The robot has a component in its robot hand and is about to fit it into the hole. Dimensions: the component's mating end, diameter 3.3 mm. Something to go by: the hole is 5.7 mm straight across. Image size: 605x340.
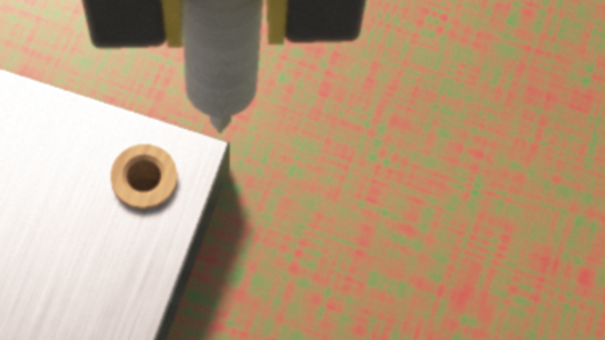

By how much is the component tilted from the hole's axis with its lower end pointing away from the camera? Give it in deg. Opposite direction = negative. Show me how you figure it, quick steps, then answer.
If it were straight, the component would be seen about 23° from end-on
It's seen about 25° from end-on
Its back end leans 25 - 23 = 2° farther from the camera, so its lower end points closer to the camera
=> -2

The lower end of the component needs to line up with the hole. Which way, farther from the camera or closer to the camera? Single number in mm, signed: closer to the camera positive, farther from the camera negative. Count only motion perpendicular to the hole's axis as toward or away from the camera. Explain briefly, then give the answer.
Lower end at [220, 132], hole at [143, 174]
Gap along the axis ≈ 20.4 mm
Pushed straight in, it lands at [221, 180]
Its miss has a component of 14.2 px closer to the camera
Scale that way ≈ 5.75 px/mm
Offset = 14.2 / 5.75 = 2.5 mm
=> -2.5
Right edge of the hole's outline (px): [161, 172]
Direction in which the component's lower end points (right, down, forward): [0.00, 0.46, 0.89]
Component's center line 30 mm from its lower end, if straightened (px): [217, 41]
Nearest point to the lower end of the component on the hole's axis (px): [134, 125]
